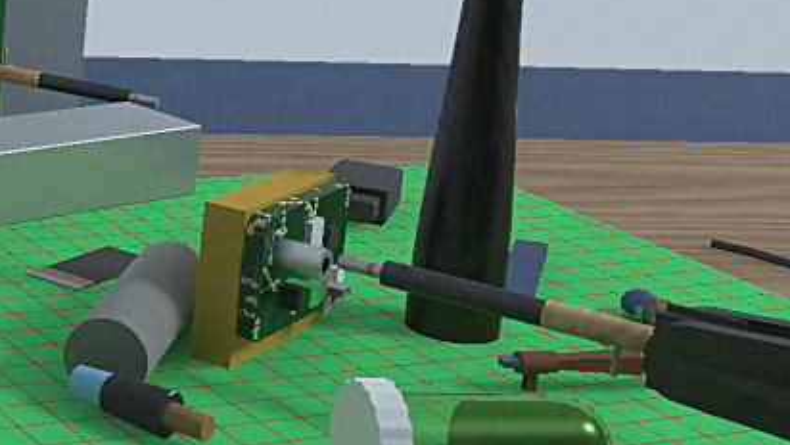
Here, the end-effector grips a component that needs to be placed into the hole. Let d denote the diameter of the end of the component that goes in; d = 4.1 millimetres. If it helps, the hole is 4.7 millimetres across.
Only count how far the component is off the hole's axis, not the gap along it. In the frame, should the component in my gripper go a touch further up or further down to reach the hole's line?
down
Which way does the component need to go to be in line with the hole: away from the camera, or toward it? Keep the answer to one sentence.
It needs to go away from the camera.
